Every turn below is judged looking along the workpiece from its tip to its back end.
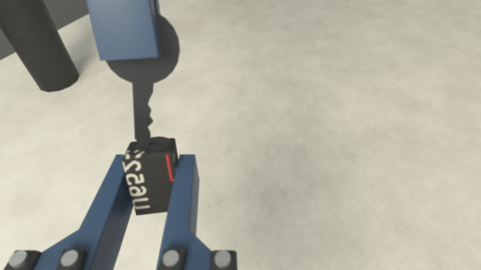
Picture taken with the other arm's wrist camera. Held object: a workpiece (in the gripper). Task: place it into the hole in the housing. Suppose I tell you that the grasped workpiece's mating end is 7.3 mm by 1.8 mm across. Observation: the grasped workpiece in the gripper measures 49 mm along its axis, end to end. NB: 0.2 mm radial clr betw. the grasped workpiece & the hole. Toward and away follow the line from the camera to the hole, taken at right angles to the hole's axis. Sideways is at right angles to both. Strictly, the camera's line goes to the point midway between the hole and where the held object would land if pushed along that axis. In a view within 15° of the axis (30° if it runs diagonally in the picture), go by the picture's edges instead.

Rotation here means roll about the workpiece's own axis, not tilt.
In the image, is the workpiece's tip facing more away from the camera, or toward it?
Away
